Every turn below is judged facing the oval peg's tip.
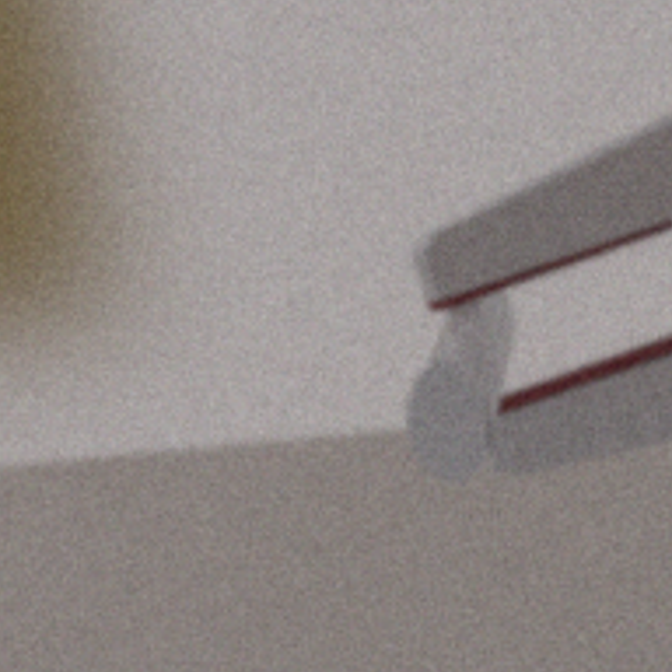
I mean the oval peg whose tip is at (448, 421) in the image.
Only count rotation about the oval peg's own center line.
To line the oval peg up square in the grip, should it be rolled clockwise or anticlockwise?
anticlockwise
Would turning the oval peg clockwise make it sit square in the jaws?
no
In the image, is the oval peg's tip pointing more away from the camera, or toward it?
toward
